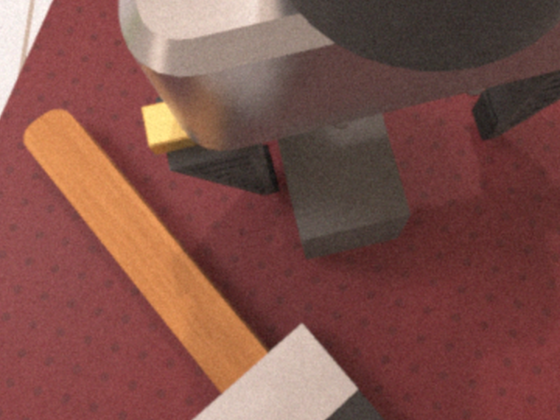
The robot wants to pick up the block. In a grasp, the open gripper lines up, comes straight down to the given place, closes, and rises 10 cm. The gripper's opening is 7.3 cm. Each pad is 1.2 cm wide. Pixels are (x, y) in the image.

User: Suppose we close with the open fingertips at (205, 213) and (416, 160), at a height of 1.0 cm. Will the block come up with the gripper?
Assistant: Yes
